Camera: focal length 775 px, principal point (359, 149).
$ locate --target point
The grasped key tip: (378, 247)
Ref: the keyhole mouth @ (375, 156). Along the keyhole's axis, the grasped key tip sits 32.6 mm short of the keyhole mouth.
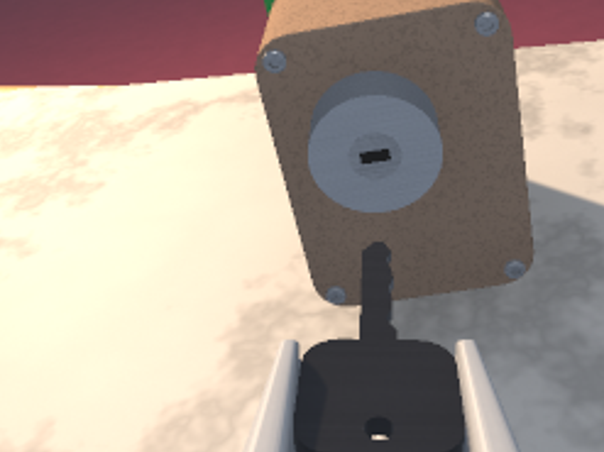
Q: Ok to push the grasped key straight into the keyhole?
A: Not yet. Swing the grasped key's tail end 5° further from the camera, pivoting on its tip. Twist it 11° anticlockwise, as seen from its tail end. Move the grasped key 1.0 mm nearer to the camera. Then guide it straight in.
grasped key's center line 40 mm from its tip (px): (378, 398)
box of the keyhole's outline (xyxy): [359, 148, 391, 164]
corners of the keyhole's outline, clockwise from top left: (359, 153), (389, 148), (391, 159), (361, 164)
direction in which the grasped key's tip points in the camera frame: [0.02, -0.41, 0.91]
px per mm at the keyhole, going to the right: 4.5
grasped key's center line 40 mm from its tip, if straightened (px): (384, 416)
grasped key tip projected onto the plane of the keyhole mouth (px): (375, 160)
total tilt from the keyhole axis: 5°
